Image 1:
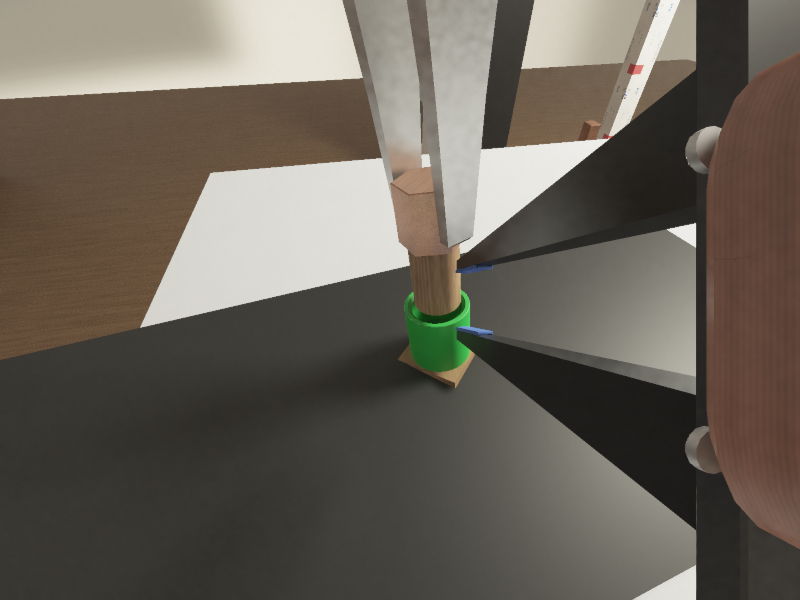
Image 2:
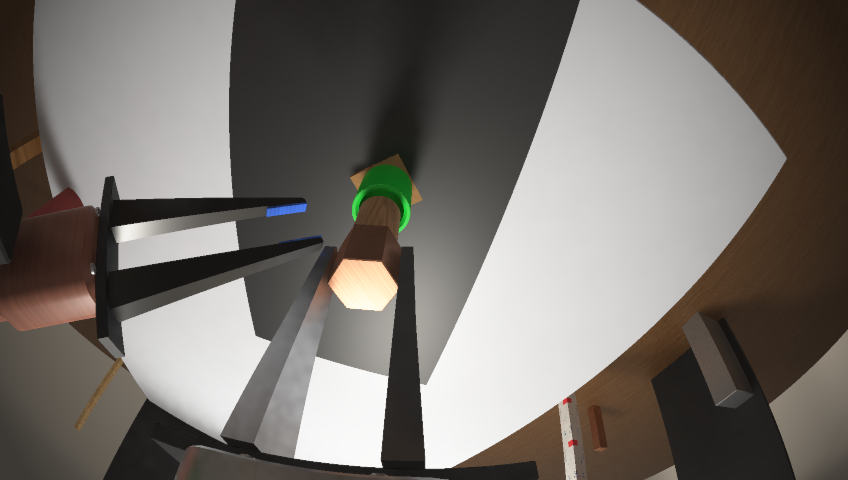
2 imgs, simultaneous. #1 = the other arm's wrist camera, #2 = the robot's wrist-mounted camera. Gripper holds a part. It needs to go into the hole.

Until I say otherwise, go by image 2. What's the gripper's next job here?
It's lined up and straight, so guide it straight in.
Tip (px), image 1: (437,302)
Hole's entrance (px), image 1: (436,303)
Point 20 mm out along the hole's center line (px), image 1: (434,276)
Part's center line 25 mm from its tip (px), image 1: (434,266)
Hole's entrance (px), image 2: (380,211)
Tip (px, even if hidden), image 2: (379,213)
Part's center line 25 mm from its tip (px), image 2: (375,233)
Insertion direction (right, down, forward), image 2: [0.00, -0.51, 0.86]
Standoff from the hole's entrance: 1 mm
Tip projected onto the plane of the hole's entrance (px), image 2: (380,212)
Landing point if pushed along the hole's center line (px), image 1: (437,303)

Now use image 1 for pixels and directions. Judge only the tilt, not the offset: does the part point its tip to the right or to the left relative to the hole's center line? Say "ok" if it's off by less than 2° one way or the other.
ok
